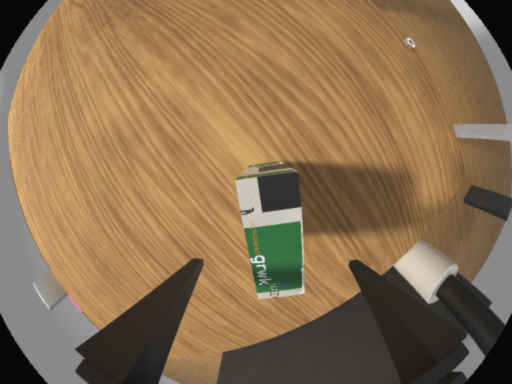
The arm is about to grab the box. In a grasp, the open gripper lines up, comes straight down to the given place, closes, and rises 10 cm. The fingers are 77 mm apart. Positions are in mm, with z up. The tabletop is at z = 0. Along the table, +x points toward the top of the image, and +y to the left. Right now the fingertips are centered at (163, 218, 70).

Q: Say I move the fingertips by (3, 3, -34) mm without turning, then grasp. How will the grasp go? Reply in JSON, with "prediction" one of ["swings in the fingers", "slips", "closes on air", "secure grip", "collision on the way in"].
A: {"prediction": "secure grip"}
